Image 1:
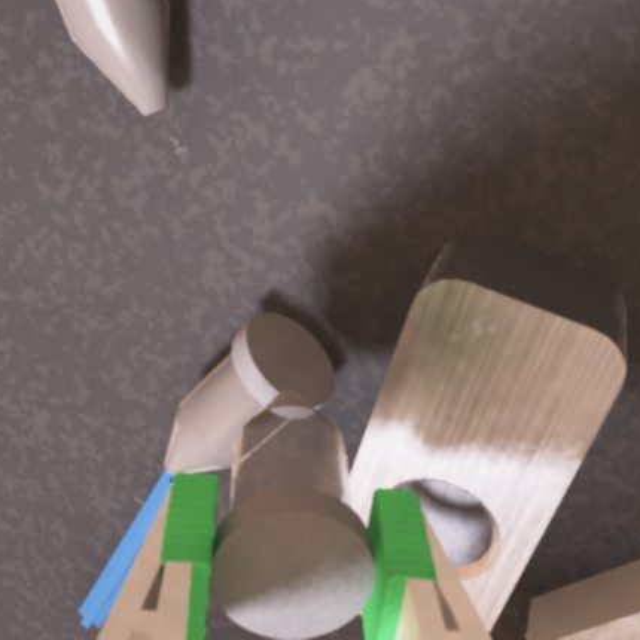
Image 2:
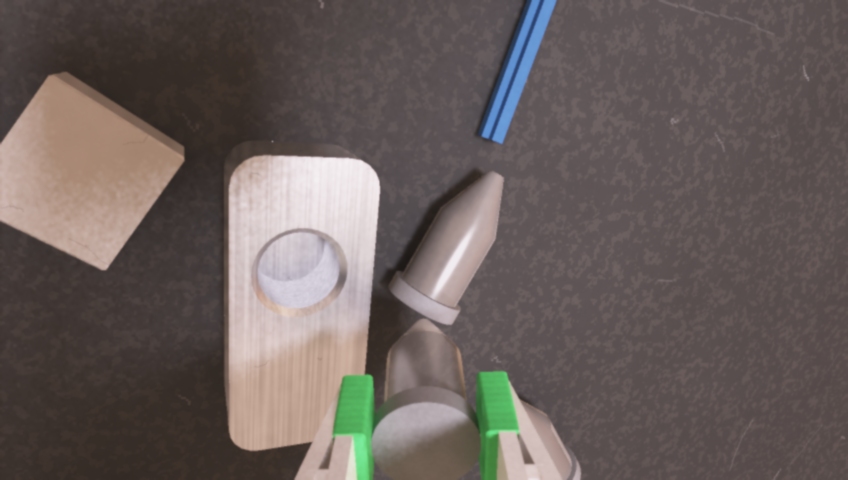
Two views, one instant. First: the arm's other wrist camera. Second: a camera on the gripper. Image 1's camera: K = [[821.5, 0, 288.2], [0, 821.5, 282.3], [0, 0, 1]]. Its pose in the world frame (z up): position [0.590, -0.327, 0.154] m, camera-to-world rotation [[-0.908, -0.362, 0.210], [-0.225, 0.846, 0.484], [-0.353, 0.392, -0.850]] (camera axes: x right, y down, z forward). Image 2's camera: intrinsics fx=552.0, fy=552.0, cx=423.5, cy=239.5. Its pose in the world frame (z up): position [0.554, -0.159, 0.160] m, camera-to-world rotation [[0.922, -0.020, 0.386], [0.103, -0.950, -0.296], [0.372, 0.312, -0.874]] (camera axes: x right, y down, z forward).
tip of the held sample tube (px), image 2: [423, 325]
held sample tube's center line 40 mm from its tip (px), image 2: [425, 421]
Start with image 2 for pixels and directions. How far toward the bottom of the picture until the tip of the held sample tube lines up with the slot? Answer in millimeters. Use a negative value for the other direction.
-21.0
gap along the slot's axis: 2.6 mm
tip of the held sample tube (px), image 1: [288, 400]
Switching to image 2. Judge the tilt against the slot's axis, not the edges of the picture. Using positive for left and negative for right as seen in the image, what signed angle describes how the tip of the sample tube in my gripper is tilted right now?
-21°
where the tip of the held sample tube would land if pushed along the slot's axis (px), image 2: [420, 322]
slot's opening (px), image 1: [436, 530]
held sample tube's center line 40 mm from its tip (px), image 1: [291, 541]
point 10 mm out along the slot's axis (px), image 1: [426, 565]
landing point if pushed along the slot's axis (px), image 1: [293, 393]
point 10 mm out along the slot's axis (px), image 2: [308, 288]
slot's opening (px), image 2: [300, 273]
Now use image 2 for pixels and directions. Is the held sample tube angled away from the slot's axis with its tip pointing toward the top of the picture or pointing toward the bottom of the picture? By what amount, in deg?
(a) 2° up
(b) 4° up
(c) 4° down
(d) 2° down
b
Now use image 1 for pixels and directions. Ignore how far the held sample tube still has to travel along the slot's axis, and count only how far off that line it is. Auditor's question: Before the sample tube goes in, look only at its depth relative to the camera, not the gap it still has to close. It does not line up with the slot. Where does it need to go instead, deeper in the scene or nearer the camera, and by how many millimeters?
Deeper in the scene, 14.5 mm
